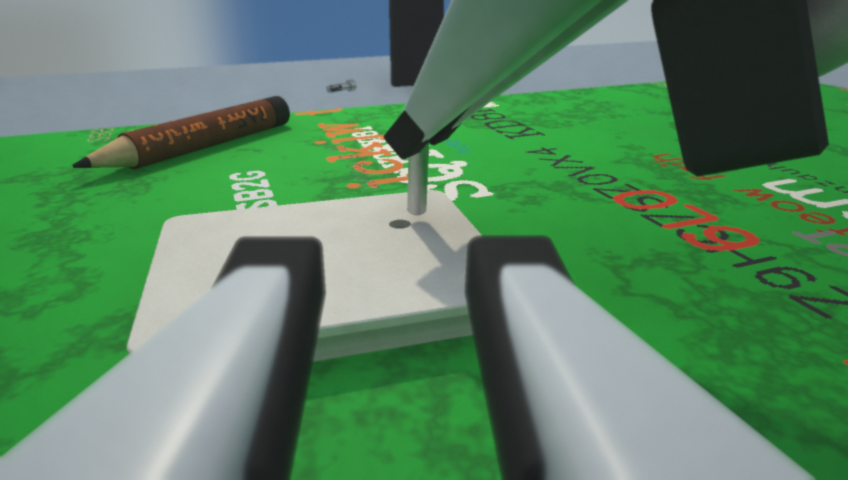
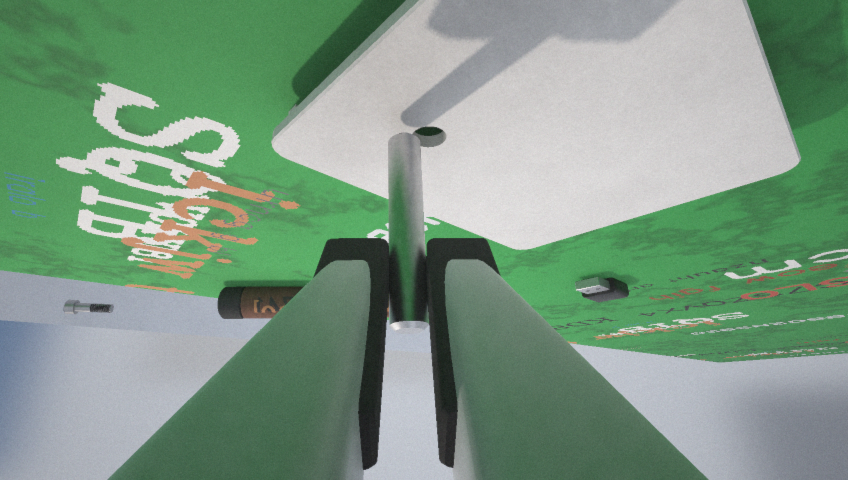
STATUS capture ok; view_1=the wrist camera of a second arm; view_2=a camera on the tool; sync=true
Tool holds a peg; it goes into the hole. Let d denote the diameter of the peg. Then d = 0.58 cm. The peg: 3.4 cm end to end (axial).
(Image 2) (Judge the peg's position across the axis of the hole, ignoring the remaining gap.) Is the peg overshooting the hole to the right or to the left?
left
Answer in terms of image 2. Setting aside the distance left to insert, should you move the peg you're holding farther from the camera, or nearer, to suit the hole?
Farther
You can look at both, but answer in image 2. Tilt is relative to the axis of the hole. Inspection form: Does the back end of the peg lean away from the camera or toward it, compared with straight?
The back end leans 3.1° toward the camera.
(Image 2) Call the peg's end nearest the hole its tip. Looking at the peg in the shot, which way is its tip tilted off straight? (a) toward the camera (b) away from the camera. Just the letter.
b
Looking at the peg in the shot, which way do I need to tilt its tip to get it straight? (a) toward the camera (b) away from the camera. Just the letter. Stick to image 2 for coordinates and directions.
a
